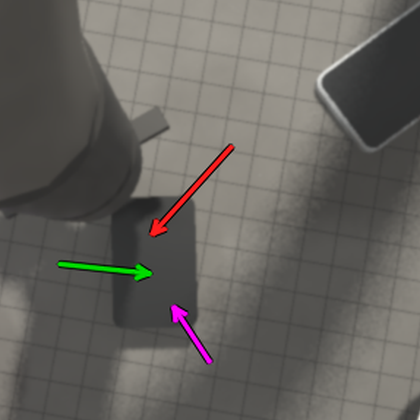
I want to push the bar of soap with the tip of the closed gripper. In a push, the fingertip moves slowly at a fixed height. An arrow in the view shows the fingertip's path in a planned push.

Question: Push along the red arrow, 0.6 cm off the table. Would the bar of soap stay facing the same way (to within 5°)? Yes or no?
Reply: No
